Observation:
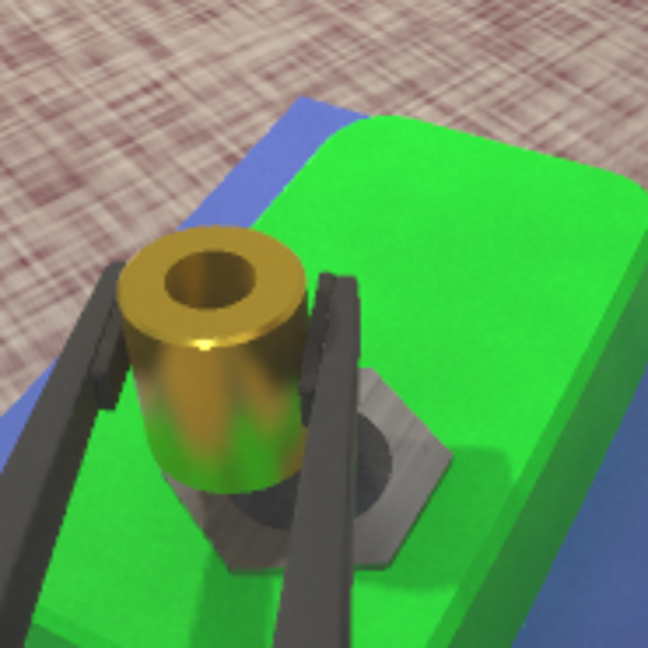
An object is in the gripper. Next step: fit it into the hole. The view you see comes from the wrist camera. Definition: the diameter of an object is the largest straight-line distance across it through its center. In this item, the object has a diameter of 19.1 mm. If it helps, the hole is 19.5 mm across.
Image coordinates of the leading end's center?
(233, 429)
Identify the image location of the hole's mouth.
(305, 463)
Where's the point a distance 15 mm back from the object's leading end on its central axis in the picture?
(217, 329)
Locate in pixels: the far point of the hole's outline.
(293, 401)
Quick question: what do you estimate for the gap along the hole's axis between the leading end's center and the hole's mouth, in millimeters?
8.0
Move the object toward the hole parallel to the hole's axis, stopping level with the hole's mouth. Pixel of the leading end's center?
(242, 472)
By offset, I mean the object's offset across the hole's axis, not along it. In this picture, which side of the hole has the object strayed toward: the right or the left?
It has strayed toward the left.
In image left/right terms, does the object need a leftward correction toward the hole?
No
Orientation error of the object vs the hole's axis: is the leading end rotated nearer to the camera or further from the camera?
nearer
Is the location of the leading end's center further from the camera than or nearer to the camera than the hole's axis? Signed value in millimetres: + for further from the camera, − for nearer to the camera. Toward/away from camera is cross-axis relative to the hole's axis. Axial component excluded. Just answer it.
-0.1
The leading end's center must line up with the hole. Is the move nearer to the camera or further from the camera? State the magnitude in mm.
0.1 mm further
